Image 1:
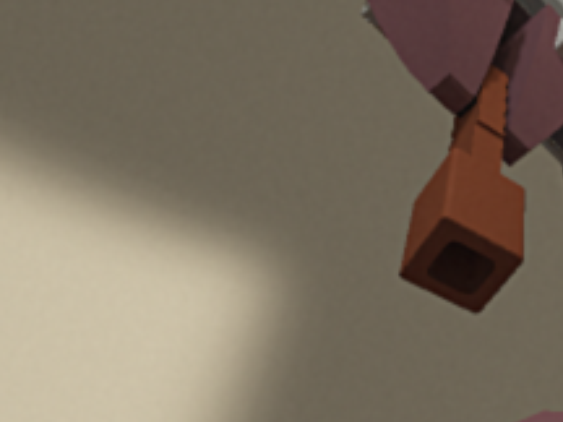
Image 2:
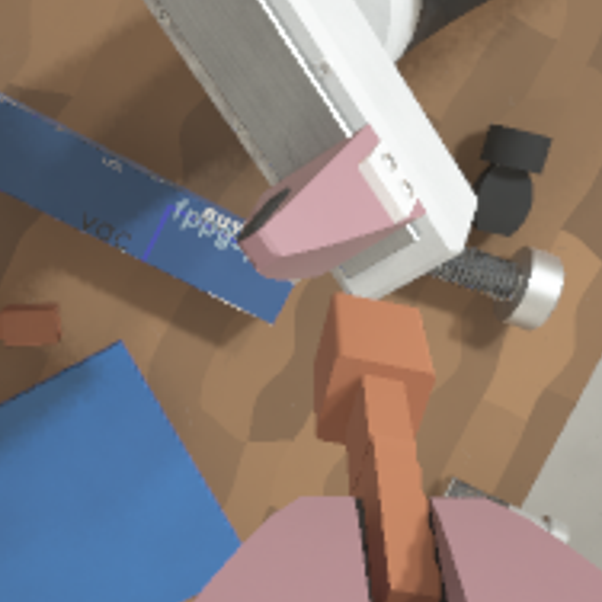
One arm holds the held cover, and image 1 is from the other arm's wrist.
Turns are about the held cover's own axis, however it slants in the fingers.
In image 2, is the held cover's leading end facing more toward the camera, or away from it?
Away

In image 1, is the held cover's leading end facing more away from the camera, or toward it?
Toward

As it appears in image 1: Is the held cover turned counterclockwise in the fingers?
Yes
